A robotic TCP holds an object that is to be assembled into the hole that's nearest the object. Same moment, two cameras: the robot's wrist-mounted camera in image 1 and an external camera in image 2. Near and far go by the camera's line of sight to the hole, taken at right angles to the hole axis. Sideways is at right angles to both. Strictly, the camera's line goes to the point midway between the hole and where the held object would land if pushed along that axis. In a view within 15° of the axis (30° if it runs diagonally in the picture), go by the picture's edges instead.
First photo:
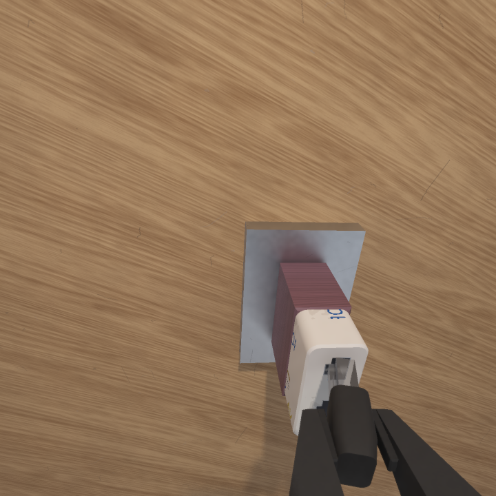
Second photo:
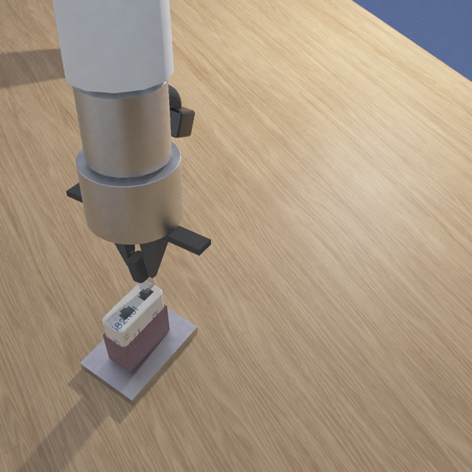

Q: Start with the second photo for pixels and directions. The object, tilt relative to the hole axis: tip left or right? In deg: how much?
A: 9.1 degrees right

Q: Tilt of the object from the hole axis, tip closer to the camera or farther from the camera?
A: closer

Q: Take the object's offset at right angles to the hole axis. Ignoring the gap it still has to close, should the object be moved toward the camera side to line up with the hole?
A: Yes
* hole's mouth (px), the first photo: (338, 369)
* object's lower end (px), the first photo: (343, 369)
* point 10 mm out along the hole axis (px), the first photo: (347, 390)
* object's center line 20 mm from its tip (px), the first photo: (348, 416)
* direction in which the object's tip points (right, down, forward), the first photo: [0.17, -0.44, 0.88]
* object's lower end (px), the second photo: (148, 288)
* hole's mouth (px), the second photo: (145, 294)
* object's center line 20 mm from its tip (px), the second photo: (141, 271)
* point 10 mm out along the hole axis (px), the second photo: (144, 287)
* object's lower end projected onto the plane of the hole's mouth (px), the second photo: (148, 291)
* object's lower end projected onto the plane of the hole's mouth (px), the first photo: (339, 361)

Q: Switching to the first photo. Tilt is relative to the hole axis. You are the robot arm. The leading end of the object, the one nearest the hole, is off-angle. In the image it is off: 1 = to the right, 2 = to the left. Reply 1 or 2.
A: 1
